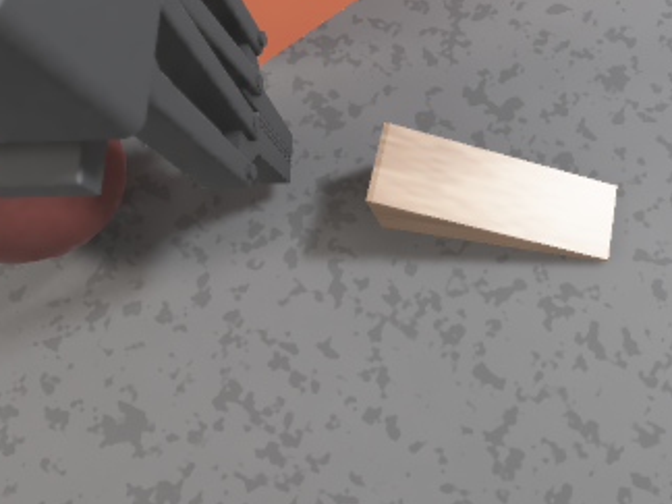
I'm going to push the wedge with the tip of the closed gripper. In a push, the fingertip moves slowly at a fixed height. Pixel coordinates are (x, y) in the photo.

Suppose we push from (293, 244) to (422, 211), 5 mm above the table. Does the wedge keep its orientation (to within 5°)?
Yes.

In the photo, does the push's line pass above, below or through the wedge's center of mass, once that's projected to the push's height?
Through it

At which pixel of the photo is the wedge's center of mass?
(468, 194)

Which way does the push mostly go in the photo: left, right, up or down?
right
